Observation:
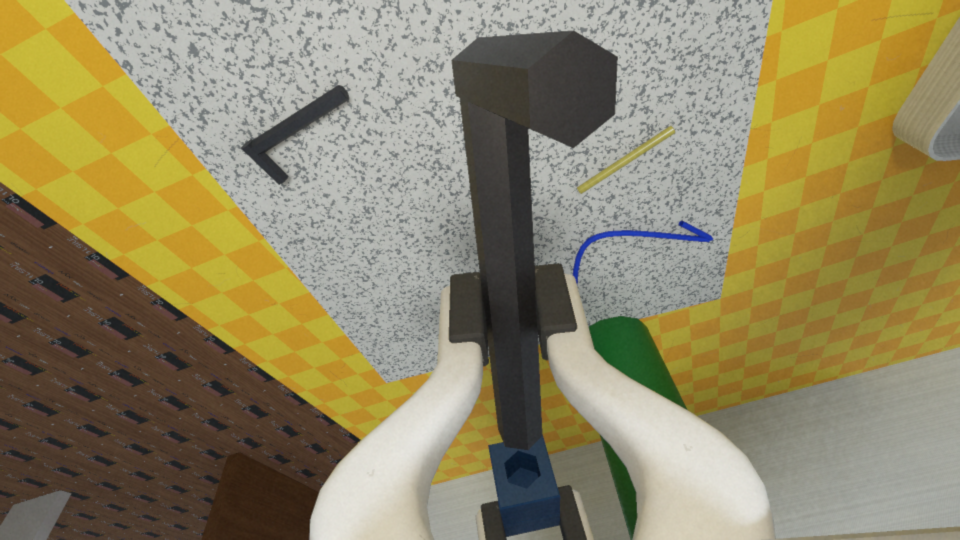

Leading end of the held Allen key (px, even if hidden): (520, 434)
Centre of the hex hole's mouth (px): (522, 469)
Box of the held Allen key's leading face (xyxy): [501, 420, 538, 449]
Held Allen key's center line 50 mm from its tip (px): (502, 219)
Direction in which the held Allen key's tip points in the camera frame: [0.10, 0.87, 0.48]
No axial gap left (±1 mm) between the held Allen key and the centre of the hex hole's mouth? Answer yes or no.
No
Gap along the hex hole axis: 30.8 mm
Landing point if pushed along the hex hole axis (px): (526, 488)
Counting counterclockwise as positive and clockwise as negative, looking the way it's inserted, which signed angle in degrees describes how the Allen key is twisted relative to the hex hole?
8.2°
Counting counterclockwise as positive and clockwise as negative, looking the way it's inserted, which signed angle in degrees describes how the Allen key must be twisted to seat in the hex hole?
-8.2°
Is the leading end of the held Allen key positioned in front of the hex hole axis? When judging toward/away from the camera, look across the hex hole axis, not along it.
Yes
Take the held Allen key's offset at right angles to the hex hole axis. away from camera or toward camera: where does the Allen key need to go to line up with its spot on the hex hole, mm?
away from camera, 5.1 mm
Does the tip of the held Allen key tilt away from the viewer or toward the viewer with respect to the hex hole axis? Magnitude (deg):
Toward, 14.3°
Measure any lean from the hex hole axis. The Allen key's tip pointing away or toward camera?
toward
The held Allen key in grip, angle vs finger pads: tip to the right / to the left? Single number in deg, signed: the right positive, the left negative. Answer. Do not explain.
-1.2
